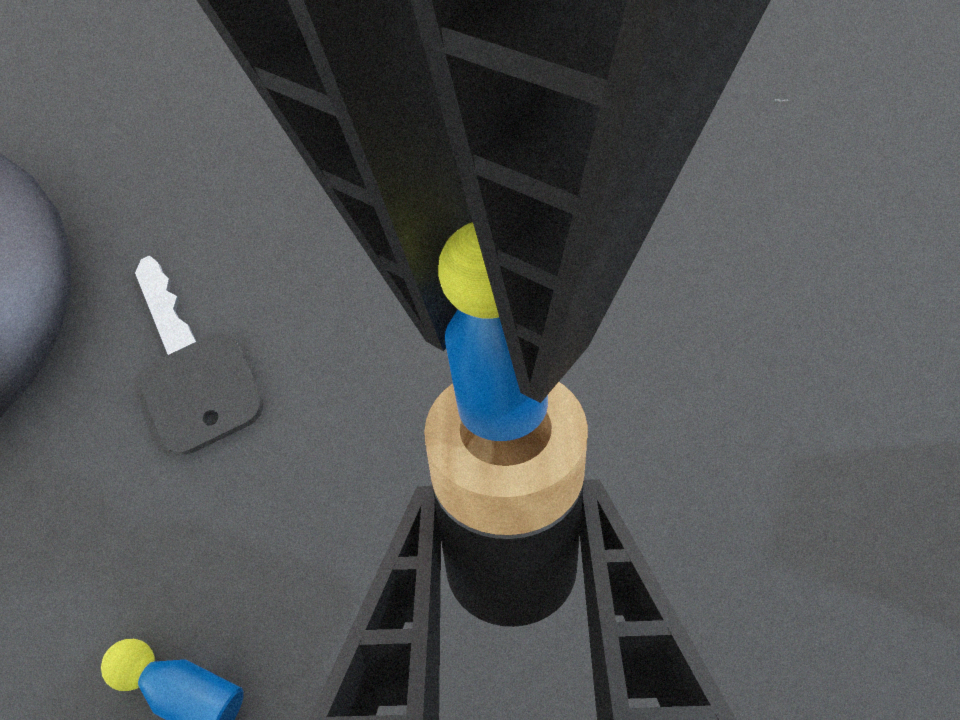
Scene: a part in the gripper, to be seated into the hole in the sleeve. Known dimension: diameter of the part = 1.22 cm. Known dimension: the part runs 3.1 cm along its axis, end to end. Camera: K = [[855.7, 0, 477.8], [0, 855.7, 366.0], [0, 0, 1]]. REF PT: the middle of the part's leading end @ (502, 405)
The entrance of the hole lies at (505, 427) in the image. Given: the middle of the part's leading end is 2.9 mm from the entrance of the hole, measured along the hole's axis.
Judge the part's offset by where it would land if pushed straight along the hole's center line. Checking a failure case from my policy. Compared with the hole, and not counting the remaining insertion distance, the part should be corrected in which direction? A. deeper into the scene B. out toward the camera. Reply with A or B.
B
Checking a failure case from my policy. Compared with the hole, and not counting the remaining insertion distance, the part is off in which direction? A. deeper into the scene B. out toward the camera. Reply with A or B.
A
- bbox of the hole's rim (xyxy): [460, 392, 551, 465]
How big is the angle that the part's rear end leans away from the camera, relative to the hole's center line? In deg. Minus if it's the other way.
-2.5
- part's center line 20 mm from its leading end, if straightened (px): (498, 298)
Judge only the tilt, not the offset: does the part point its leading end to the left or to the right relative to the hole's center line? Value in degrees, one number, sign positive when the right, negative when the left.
2.4
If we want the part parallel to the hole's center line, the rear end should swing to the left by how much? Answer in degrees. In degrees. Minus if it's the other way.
-2.4
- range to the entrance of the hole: 11.7 cm
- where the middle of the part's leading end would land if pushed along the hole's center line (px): (503, 418)
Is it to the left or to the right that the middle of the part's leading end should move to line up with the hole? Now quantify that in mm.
right, 0.2 mm
